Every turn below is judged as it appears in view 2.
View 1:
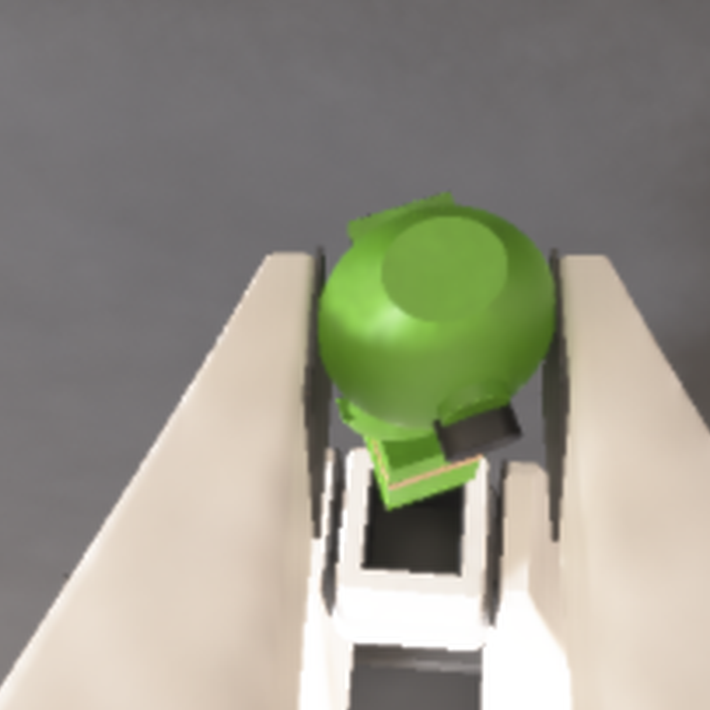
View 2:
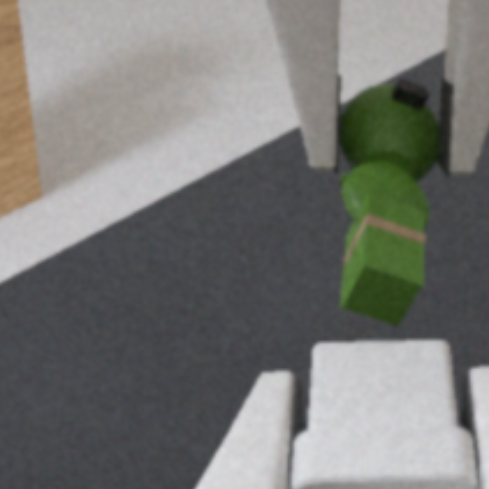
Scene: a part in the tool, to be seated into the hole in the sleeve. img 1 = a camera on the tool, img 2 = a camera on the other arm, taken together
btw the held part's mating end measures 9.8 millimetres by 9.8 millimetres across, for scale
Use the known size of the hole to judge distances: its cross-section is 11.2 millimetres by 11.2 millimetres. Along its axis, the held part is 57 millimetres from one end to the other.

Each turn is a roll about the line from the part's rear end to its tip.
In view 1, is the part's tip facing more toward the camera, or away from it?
away
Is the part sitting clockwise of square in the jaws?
yes
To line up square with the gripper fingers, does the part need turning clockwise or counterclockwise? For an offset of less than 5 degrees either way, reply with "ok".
counterclockwise
